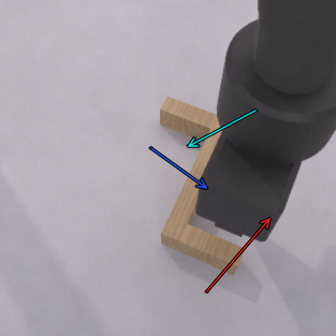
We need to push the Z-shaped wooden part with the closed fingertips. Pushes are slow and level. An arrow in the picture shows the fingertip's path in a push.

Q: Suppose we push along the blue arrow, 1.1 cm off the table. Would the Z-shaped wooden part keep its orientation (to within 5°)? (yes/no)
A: yes
